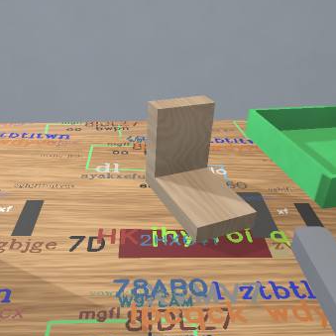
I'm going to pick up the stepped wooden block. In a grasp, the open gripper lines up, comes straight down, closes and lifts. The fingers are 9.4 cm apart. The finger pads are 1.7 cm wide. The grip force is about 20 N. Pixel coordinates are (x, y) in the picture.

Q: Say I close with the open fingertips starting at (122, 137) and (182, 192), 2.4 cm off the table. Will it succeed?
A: Yes
